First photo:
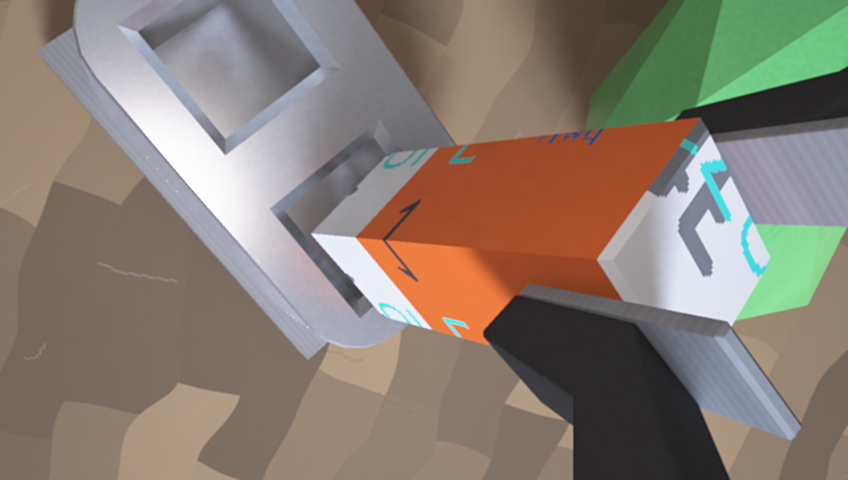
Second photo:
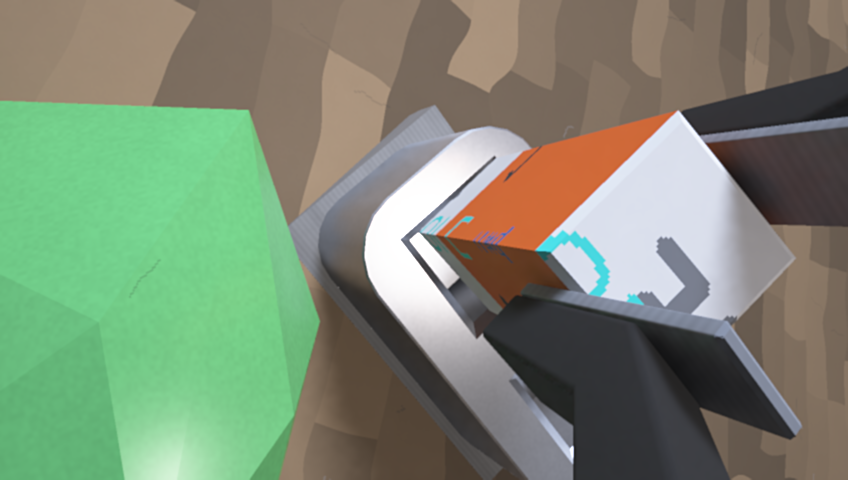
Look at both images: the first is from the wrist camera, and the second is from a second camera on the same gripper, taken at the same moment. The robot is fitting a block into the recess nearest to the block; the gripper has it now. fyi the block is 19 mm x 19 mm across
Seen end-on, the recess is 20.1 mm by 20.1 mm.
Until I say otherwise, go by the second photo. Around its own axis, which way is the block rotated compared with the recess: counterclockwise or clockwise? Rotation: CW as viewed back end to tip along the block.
counterclockwise
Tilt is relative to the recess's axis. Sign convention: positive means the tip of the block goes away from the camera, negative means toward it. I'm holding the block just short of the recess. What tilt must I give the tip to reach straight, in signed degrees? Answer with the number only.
-11.5
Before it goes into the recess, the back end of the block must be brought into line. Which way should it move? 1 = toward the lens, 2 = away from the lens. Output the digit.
2
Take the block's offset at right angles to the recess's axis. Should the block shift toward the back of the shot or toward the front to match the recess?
Toward the back
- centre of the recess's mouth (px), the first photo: (369, 219)
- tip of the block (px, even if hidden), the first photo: (383, 234)
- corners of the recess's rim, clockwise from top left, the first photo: (286, 210), (377, 136), (444, 226), (361, 301)
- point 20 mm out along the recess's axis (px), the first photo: (412, 221)
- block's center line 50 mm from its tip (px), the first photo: (627, 253)
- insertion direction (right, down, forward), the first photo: [-0.38, -0.04, 0.92]
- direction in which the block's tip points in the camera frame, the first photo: [-0.56, -0.05, 0.83]
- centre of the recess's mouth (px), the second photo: (485, 247)
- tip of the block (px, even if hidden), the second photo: (491, 234)
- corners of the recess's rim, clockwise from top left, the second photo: (414, 240), (493, 170), (550, 253), (478, 324)
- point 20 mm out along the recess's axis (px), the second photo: (545, 254)
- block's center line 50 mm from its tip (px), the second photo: (630, 250)
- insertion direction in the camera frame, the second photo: [-0.38, -0.04, 0.92]
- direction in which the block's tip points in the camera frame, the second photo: [-0.19, -0.04, 0.98]
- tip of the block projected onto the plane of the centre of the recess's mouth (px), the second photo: (480, 233)
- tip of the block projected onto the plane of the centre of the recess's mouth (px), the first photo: (375, 234)
